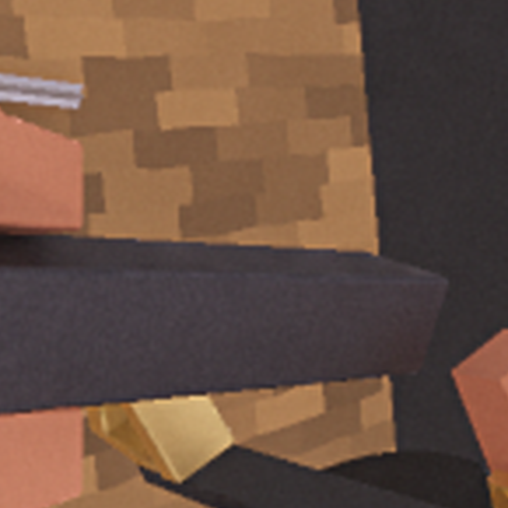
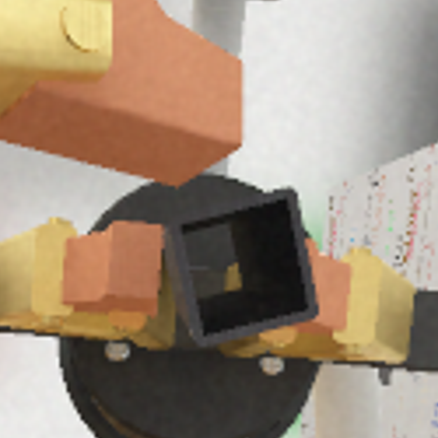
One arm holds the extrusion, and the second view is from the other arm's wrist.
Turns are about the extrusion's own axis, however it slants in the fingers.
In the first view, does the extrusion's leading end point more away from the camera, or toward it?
Away
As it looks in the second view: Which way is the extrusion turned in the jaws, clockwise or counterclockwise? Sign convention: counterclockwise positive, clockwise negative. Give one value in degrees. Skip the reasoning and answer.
19
